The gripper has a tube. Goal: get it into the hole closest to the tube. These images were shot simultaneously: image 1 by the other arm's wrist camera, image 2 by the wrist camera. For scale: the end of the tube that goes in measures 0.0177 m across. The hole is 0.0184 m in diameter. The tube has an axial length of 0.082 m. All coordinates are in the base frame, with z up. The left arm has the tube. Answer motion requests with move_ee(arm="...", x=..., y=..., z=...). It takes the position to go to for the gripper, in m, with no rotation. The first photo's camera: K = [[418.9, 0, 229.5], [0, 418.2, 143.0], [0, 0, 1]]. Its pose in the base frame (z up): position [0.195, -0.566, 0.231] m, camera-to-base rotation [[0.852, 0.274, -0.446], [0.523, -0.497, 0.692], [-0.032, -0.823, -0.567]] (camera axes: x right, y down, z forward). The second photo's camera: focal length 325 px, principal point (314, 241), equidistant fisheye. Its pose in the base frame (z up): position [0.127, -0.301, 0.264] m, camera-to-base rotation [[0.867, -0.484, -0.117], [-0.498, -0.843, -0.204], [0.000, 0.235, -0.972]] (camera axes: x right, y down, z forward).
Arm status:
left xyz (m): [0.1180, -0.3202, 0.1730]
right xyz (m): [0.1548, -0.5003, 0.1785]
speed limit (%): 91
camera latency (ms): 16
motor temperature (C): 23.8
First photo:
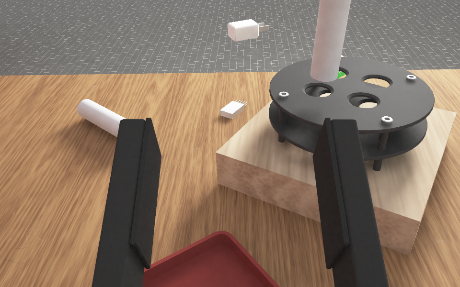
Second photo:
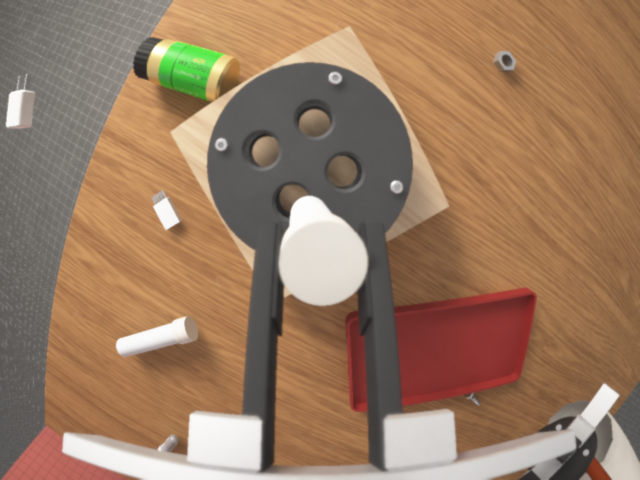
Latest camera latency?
16 ms
